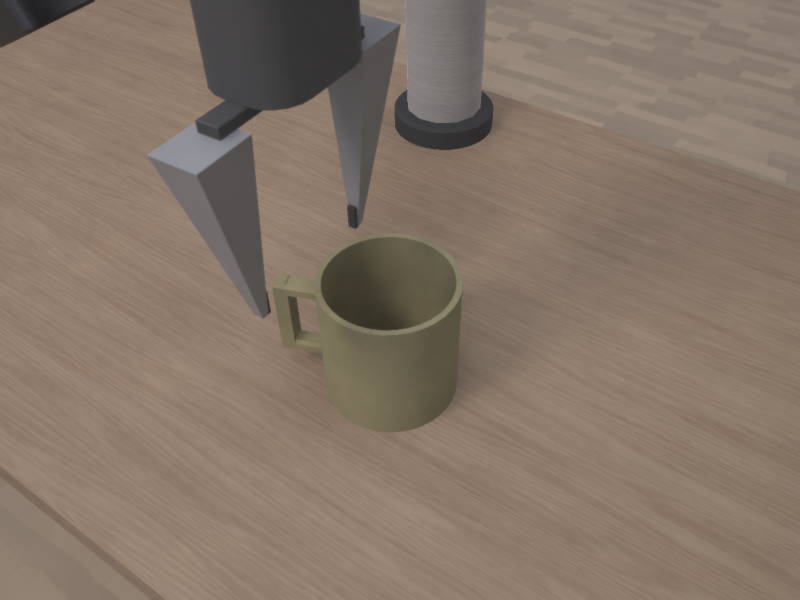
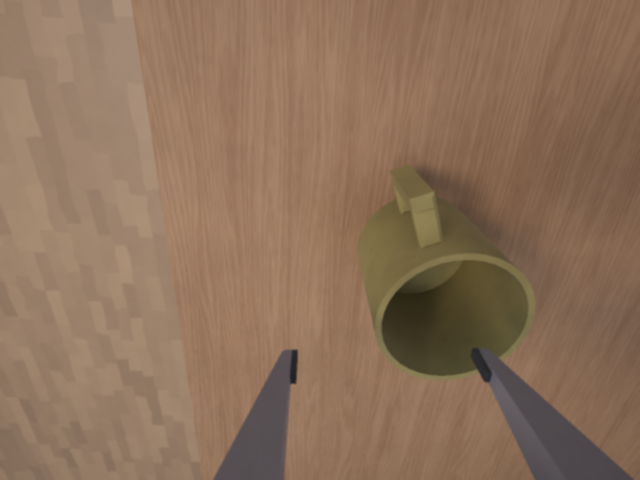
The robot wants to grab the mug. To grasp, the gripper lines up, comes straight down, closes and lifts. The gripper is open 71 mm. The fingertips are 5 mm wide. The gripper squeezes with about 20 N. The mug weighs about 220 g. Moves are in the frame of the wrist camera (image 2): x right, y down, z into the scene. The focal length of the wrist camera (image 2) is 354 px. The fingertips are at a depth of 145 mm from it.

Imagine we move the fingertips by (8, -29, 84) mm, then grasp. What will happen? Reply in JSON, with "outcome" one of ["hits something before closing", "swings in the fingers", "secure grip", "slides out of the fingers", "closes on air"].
{"outcome": "secure grip"}

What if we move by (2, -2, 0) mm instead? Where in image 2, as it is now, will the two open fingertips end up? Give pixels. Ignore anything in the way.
(302, 349) and (475, 347)

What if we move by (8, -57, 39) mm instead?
(318, 219) and (454, 219)
